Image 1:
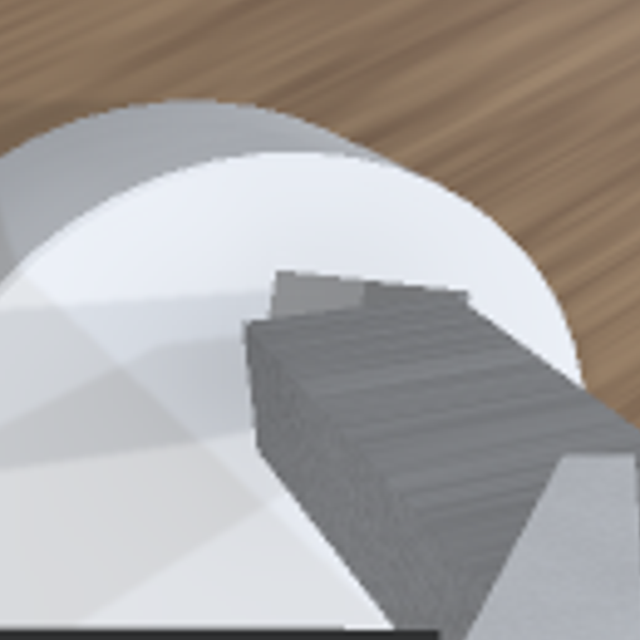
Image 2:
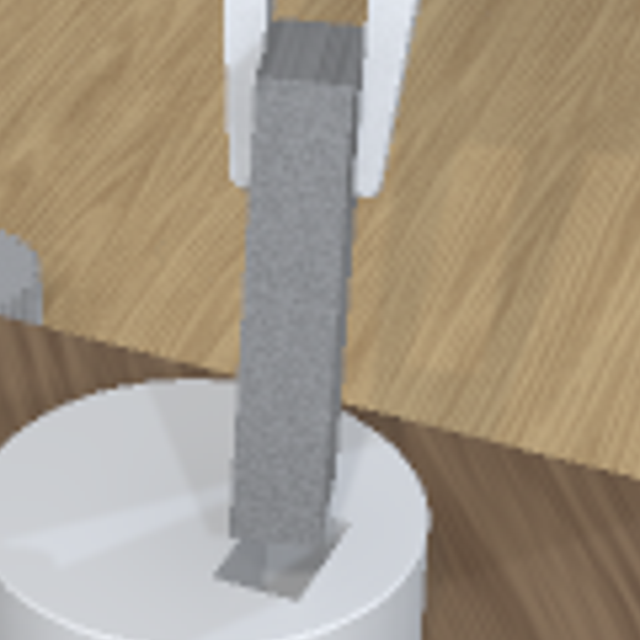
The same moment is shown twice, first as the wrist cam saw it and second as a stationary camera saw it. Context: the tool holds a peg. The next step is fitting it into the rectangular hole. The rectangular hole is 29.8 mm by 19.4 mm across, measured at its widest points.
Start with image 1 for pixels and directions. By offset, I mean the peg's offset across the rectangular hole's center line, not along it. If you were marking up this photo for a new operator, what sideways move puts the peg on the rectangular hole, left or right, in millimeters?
Right, 4.7 mm
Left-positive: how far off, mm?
4.7 mm
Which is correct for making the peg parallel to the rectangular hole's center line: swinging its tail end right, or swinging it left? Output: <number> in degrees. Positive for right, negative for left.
5.2
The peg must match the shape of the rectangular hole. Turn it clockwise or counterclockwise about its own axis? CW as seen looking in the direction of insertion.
Clockwise
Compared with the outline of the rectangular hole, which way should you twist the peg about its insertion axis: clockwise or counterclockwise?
Twist it clockwise.
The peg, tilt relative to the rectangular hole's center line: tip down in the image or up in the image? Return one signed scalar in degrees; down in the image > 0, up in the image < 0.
1.4
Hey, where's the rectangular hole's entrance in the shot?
[366, 344]
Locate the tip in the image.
[357, 371]
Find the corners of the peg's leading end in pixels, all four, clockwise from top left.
[242, 322], [454, 294], [461, 415], [257, 451]
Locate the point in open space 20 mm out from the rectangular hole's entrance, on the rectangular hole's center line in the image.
[425, 386]
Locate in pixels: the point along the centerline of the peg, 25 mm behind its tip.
[418, 429]
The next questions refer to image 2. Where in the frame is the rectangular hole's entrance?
[282, 549]
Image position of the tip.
[283, 506]
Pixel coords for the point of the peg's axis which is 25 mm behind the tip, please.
[290, 402]
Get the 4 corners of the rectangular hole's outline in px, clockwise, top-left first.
[267, 500], [351, 522], [298, 601], [211, 577]
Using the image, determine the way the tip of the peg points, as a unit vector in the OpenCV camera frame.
[-0.03, 0.86, 0.51]
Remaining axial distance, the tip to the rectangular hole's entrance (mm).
7.9 mm
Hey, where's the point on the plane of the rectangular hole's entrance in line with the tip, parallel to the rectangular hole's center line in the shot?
[282, 536]
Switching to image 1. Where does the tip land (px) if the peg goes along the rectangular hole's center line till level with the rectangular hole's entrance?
[335, 354]
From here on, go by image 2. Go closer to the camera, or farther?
Closer.
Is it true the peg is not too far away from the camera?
No
